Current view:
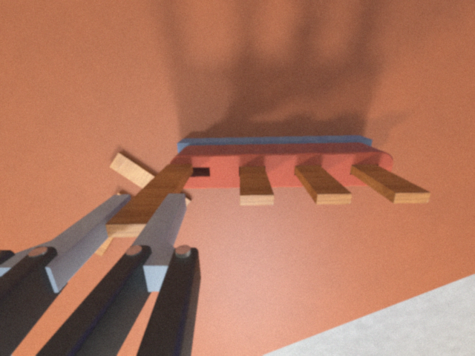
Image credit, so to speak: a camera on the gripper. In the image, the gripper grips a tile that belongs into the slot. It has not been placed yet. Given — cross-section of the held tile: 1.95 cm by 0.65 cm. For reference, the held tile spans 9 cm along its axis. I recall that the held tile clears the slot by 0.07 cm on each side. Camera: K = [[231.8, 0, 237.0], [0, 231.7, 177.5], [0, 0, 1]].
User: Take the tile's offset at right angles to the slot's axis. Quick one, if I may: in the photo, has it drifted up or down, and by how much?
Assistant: Up, 3.4 mm
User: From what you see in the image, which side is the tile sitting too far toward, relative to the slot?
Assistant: The left
